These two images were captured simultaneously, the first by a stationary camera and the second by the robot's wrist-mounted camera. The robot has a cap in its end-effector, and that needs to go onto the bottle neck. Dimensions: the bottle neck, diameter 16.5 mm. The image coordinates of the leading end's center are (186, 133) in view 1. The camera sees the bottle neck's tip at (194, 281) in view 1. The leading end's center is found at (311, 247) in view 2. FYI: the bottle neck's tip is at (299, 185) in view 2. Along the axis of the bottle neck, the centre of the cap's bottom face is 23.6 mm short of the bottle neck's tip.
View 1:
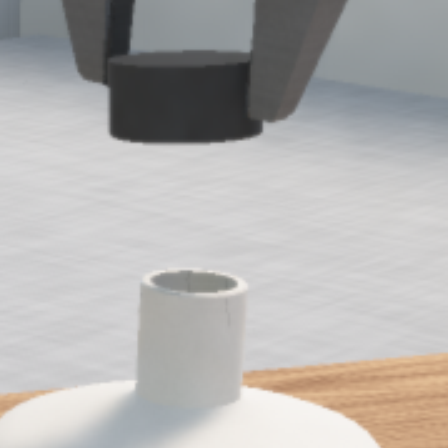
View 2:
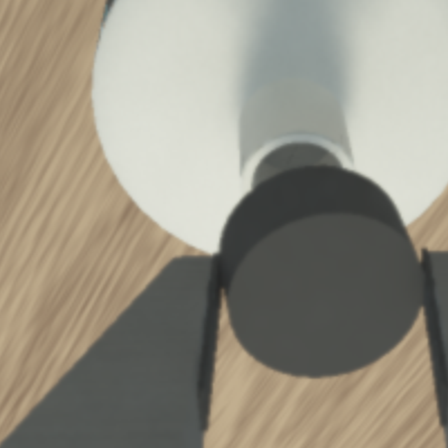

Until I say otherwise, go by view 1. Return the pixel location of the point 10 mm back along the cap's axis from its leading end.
(185, 66)
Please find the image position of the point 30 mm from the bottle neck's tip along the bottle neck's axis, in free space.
(204, 87)
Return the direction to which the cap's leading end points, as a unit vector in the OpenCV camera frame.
[0.02, 0.97, 0.22]
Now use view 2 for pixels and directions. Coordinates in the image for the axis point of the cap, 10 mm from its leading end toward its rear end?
(325, 293)
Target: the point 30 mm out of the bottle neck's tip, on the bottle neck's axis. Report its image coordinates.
(314, 307)
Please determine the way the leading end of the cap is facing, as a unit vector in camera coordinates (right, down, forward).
[-0.16, -0.59, 0.79]
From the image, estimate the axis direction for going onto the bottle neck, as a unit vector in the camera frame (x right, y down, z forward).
[-0.08, -0.59, 0.80]
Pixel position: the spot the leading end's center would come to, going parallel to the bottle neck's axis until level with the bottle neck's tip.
(299, 156)
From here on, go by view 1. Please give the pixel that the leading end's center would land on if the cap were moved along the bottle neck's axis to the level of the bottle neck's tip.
(178, 287)
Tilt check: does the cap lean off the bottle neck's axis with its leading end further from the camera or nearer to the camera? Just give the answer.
Nearer
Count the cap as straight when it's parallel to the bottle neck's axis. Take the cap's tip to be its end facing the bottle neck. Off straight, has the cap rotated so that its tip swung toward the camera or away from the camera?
Toward the camera
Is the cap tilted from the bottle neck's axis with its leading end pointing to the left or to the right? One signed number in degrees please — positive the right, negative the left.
4
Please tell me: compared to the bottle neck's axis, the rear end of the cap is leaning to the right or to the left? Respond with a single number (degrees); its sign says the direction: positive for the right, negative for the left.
-4
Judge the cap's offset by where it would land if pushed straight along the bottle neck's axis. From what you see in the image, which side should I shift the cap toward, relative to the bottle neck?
The right
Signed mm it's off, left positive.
2 mm
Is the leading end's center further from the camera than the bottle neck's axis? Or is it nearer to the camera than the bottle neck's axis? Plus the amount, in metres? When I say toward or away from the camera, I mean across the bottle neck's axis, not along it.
0.004 m nearer
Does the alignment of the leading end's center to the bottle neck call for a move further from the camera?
Yes
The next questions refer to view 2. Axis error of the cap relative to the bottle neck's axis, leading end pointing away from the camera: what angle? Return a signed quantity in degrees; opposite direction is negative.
-1
